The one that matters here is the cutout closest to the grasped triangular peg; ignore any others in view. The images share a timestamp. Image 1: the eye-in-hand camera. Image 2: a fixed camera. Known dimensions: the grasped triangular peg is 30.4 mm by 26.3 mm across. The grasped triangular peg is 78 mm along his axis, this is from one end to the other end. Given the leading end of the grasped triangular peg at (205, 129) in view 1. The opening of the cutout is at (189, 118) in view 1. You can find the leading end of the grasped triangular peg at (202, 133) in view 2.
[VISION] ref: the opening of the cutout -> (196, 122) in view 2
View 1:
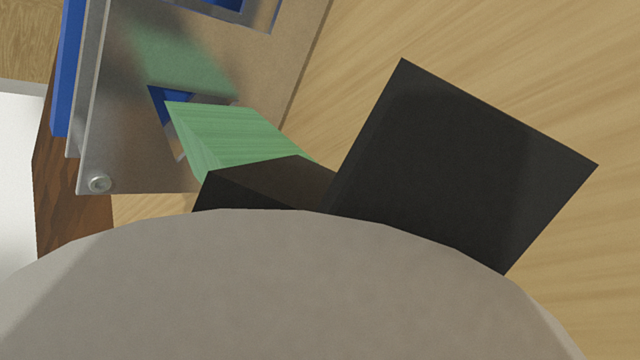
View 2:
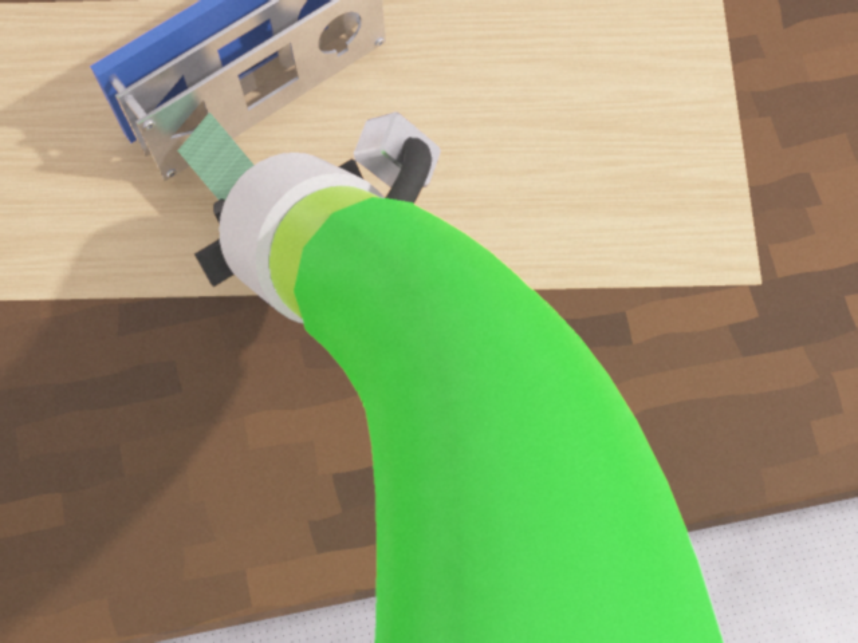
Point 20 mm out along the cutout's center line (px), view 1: (213, 150)
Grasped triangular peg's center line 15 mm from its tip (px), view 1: (228, 152)
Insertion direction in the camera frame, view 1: [-0.55, -0.58, 0.60]
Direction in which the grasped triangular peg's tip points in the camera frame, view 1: [-0.62, -0.54, 0.56]
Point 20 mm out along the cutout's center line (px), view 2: (214, 146)
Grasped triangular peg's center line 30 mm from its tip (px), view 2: (233, 169)
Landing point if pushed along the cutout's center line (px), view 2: (196, 125)
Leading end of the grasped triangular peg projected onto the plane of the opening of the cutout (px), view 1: (198, 120)

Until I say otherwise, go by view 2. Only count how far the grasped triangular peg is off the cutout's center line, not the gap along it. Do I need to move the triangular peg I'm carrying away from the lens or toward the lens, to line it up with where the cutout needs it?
I need to move it toward the lens.

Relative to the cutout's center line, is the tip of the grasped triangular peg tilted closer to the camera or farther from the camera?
Closer

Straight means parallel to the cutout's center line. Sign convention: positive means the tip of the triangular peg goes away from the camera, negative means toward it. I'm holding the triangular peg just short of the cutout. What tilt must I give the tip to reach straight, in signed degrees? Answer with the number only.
5

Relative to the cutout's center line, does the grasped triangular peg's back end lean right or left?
Right

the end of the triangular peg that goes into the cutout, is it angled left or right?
left

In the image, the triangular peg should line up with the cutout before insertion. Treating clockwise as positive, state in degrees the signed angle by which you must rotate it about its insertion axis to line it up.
+2°

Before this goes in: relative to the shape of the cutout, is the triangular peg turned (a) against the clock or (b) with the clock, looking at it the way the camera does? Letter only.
a
